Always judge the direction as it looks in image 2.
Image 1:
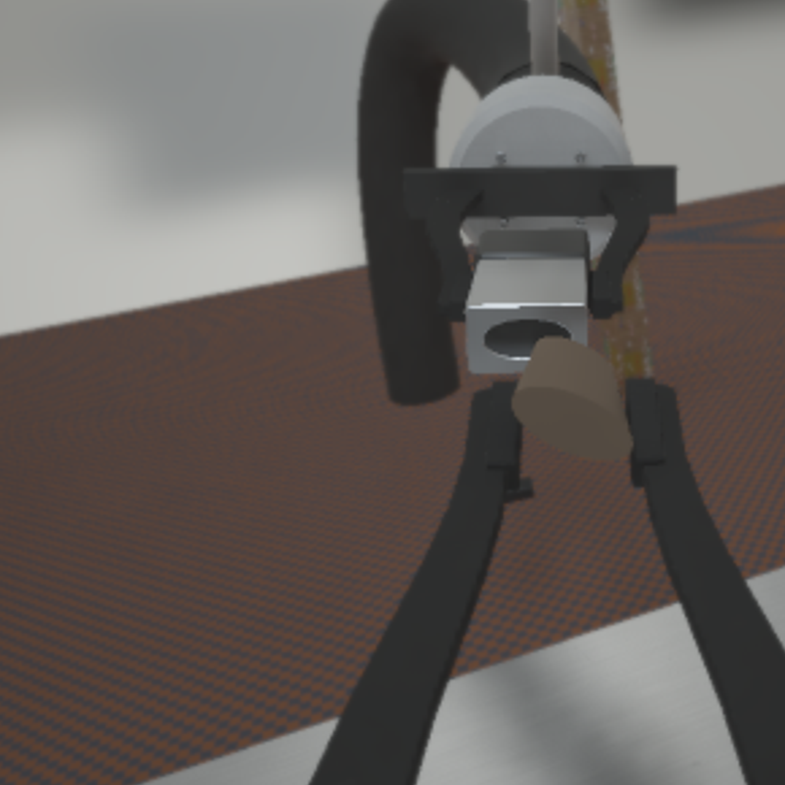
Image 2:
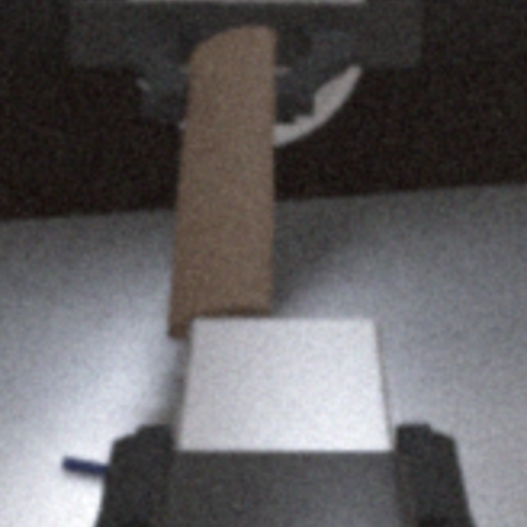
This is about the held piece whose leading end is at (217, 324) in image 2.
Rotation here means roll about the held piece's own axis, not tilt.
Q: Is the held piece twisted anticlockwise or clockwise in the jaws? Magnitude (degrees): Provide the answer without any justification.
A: Anticlockwise, 24.8°
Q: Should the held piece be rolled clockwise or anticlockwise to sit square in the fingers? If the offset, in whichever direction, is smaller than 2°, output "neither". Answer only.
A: Clockwise
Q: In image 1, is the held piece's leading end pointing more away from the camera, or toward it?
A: Away
